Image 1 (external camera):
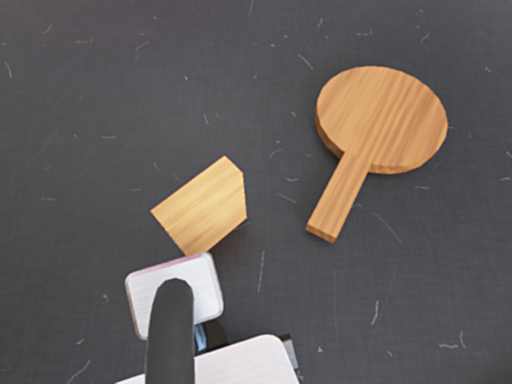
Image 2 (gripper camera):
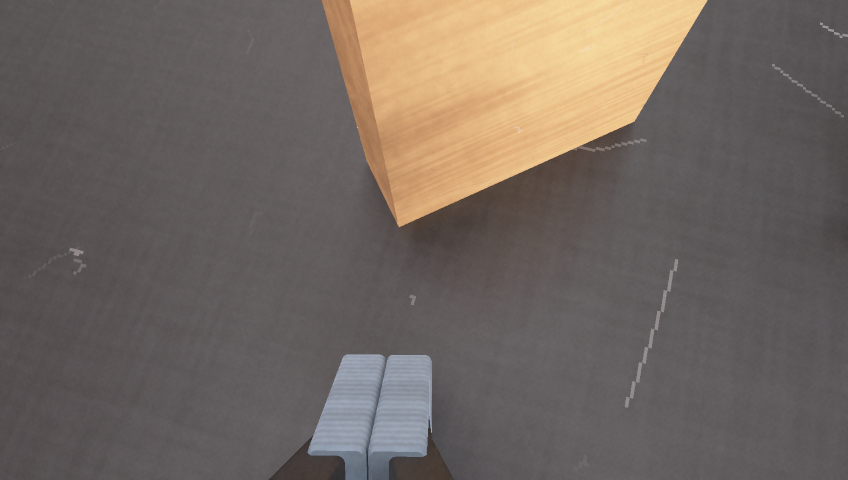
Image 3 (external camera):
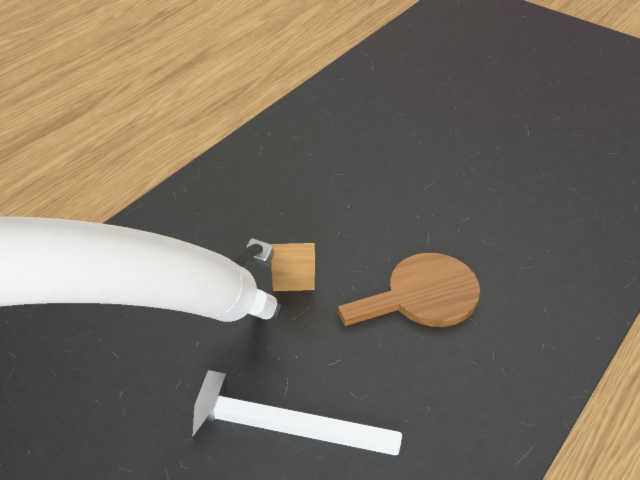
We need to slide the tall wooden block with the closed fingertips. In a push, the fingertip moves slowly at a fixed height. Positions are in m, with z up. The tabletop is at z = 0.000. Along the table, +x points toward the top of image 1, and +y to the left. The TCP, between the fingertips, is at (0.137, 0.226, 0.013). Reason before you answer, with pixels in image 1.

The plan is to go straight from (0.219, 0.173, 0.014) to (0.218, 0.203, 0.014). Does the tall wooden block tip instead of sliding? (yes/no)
Center of mass: (206, 214)
Path: (268, 211) to (233, 212)
The push is 0.014 m up, and the edge of the base is 0.025 m past the center of mass.
Tipping takes table friction over about 1.8, and most tables have less.
Answer: no
